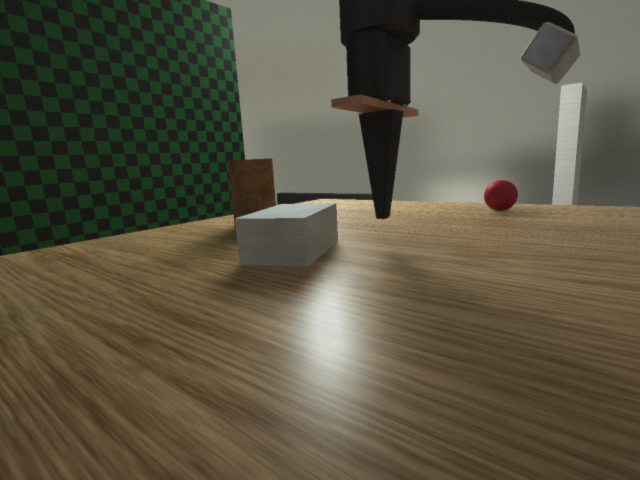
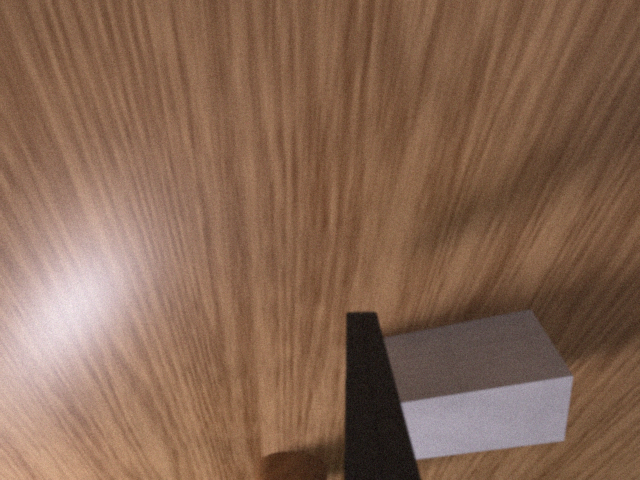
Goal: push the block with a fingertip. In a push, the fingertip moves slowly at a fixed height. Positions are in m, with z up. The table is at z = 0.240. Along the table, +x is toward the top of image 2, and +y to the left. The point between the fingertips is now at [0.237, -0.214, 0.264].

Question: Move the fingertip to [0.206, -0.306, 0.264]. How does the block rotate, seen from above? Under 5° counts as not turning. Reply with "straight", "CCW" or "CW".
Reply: CW
